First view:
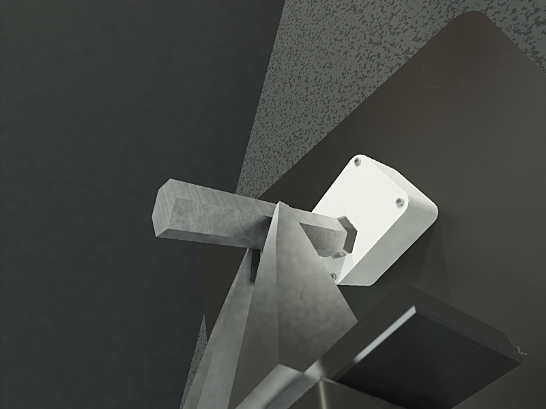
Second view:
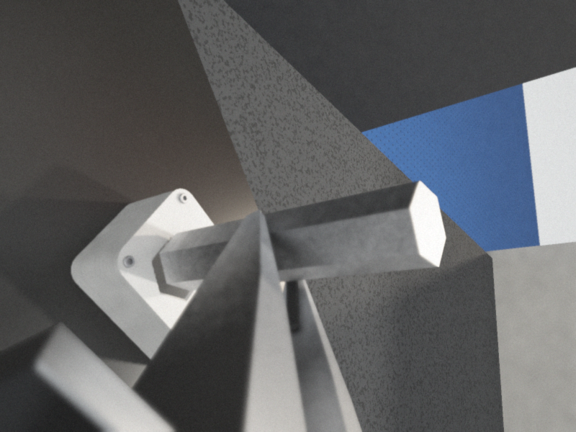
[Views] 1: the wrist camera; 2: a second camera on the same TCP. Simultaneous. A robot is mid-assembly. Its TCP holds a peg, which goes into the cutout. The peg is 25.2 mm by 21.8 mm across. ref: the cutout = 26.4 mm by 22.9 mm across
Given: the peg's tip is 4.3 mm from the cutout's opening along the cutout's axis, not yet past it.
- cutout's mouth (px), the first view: (339, 237)
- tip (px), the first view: (331, 237)
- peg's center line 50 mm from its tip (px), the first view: (268, 226)
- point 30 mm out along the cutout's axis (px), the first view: (305, 231)
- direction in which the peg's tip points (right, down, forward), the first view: [0.77, 0.18, 0.61]
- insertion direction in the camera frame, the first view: [0.77, 0.18, 0.61]
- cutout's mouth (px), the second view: (178, 269)
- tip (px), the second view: (183, 262)
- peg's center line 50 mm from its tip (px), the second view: (274, 247)
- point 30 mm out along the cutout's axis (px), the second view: (228, 262)
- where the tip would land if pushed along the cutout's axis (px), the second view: (176, 263)
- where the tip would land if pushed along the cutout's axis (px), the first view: (335, 238)

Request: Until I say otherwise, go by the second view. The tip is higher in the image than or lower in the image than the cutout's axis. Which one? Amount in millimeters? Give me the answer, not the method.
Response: higher, 3 mm

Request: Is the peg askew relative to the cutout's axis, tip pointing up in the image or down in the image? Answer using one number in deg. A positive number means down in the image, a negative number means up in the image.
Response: 0
